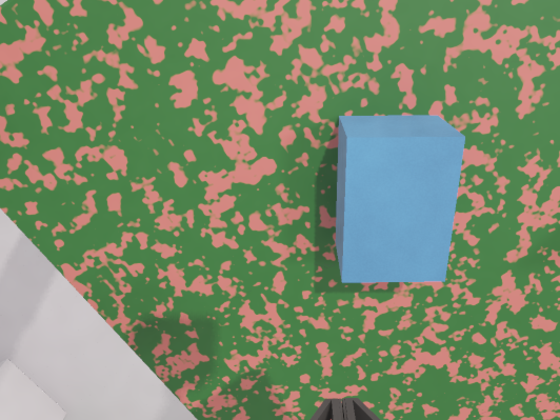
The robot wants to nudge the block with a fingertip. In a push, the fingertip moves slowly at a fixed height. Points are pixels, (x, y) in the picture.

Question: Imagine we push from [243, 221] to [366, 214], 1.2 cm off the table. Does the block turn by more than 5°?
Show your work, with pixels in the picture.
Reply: In the picture, it goes mostly right.
The center of mass is at [390, 197]. Projected to the push's height, it's at [388, 191].
The push's line passes below the center of mass.
Pushing right, below the center of mass, turns it counterclockwise.
Answer: Yes.
